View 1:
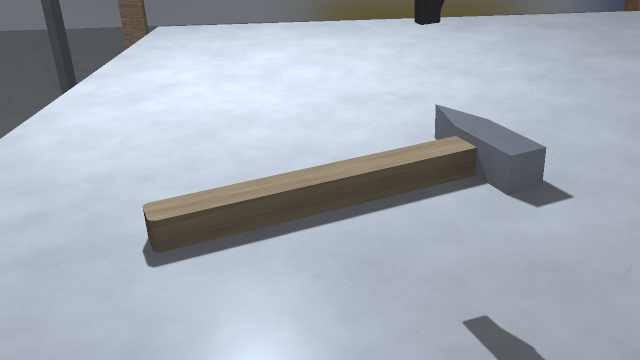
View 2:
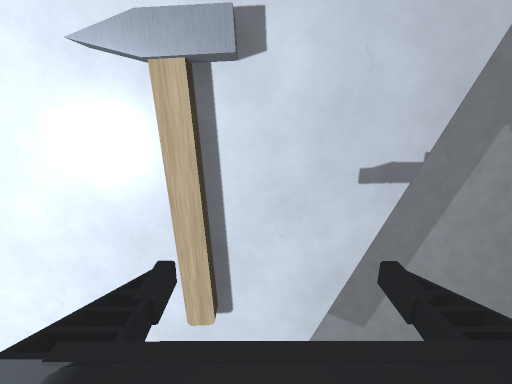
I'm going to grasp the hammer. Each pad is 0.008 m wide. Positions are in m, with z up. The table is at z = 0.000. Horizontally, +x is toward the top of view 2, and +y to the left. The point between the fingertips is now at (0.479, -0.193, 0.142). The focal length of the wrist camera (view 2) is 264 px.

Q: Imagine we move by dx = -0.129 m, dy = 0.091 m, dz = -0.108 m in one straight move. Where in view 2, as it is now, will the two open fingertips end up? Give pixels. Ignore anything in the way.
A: (122, 328) and (209, 327)

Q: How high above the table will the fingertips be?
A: 0.034 m

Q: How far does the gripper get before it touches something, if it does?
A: All the way

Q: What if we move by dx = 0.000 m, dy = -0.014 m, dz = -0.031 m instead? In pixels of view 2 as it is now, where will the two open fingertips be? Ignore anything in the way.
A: (221, 237) and (378, 237)

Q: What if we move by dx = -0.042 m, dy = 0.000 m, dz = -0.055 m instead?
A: (206, 279) and (330, 279)

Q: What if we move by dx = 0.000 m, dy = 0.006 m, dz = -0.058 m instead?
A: (193, 217) and (325, 218)

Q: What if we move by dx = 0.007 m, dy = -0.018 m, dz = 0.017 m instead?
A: (216, 281) and (458, 281)

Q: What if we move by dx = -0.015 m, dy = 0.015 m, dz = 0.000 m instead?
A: (143, 303) and (338, 303)

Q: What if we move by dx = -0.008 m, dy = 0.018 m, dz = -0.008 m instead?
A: (141, 278) and (326, 278)
